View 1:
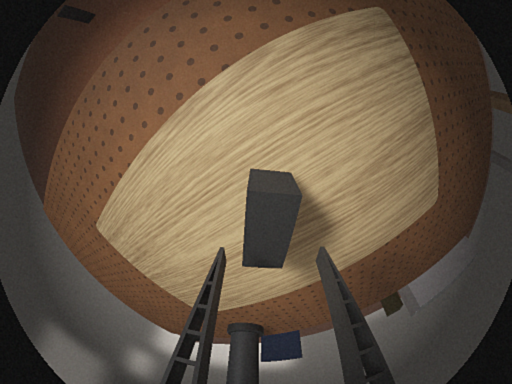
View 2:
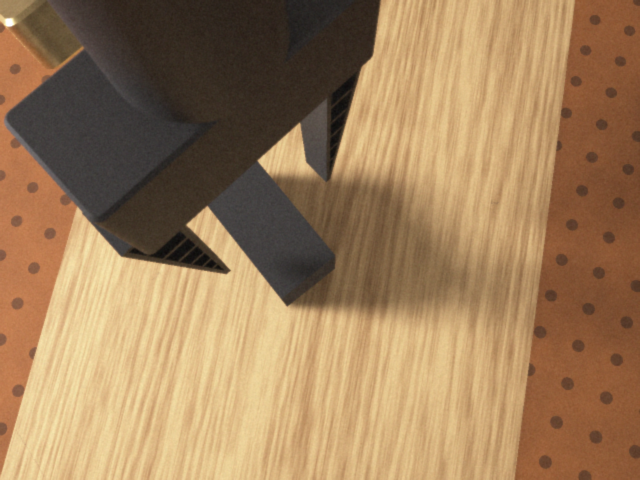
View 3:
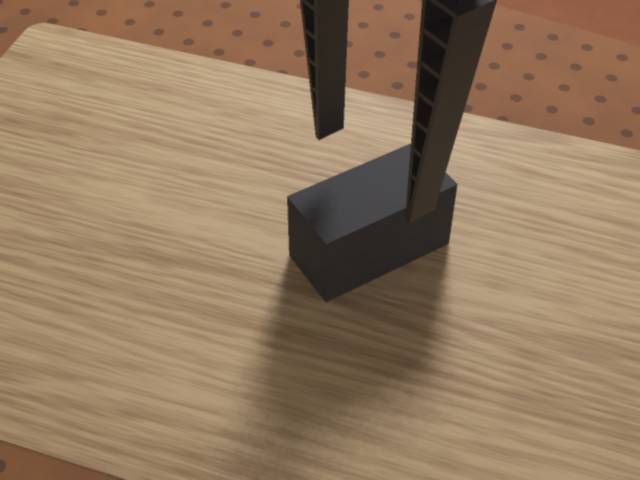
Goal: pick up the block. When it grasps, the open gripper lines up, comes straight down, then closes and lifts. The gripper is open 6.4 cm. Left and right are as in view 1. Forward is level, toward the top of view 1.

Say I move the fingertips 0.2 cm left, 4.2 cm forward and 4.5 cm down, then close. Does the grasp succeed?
Yes
